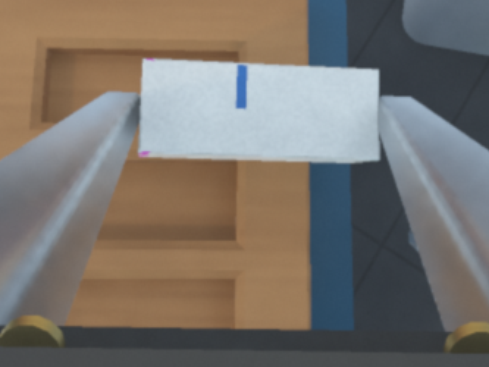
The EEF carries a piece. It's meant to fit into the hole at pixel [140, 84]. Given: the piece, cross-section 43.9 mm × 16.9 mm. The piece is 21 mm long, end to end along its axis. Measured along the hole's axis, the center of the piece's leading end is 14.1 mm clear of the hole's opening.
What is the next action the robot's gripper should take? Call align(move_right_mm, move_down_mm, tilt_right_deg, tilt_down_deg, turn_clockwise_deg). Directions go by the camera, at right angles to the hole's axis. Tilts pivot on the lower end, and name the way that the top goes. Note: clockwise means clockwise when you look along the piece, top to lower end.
align(-24.1, -10.3, -6, -5, -1)

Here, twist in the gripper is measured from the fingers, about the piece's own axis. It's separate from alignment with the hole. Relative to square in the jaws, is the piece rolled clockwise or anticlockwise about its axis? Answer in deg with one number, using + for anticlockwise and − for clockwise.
-1

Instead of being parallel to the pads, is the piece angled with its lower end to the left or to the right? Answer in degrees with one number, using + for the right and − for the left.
-8
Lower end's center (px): (247, 119)
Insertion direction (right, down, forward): [-0.05, 0.25, 0.97]
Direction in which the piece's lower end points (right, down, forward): [-0.15, 0.16, 0.98]
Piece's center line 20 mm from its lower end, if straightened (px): (251, 100)
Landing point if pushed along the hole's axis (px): (245, 130)
